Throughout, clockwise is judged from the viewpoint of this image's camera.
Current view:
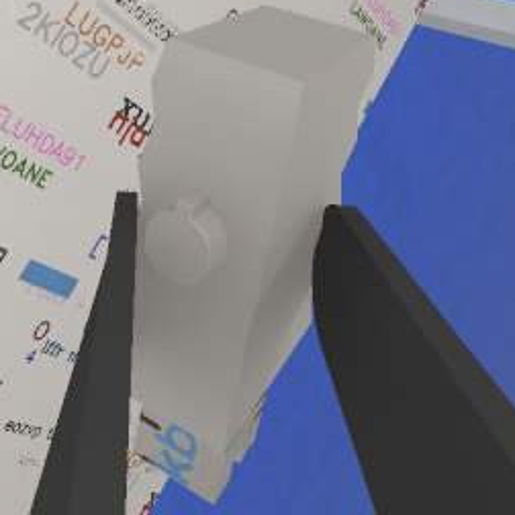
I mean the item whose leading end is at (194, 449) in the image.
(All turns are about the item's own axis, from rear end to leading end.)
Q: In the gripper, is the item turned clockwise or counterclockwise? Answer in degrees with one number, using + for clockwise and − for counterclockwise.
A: 32
